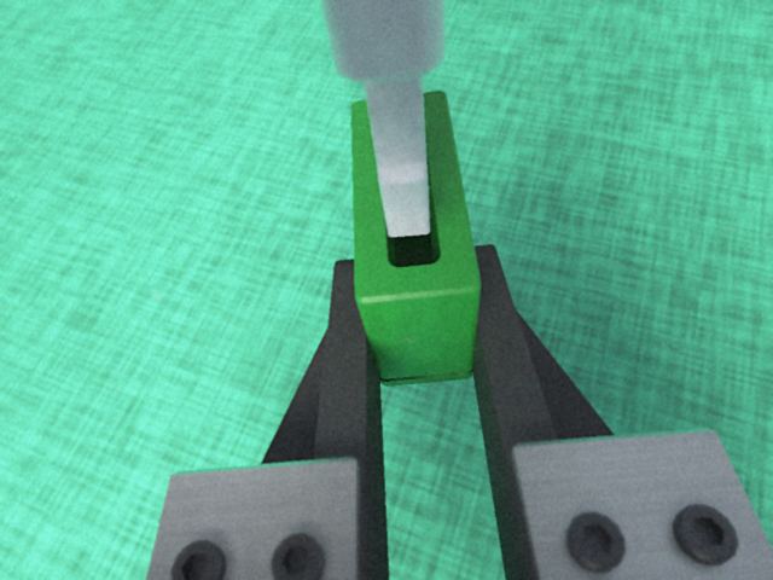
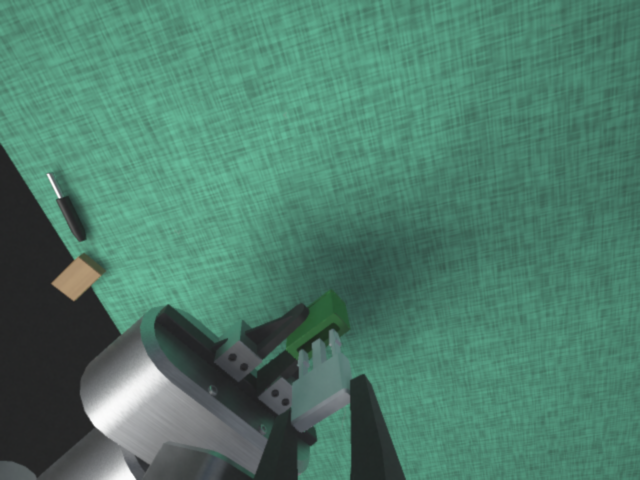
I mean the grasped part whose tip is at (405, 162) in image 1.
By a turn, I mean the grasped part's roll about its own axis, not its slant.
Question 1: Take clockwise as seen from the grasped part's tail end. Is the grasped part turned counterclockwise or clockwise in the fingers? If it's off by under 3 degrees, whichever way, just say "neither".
counterclockwise
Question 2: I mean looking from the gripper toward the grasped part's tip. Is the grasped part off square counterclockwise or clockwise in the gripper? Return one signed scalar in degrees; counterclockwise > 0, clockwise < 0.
6.9
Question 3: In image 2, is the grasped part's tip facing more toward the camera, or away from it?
away
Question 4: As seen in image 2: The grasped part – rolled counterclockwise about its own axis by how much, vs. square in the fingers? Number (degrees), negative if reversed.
6.9
